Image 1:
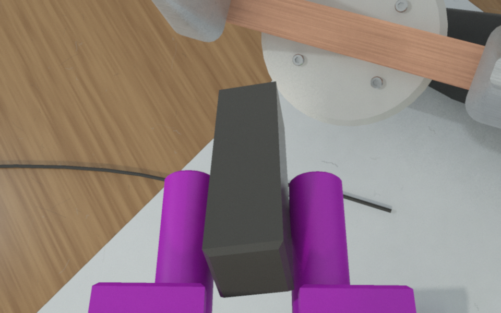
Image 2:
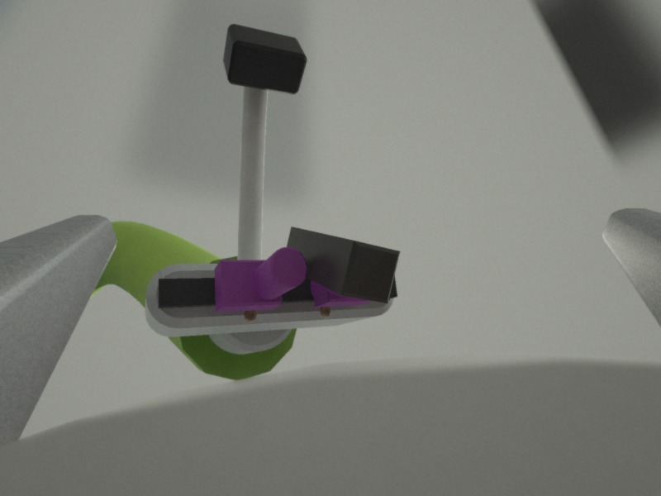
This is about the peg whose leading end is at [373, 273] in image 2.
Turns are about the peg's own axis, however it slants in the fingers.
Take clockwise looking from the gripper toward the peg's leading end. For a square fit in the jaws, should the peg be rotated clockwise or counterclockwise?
Clockwise
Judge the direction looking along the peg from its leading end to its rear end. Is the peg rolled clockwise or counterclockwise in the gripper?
Clockwise
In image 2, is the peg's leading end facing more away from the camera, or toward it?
Toward
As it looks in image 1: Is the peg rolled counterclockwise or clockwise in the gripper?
Counterclockwise
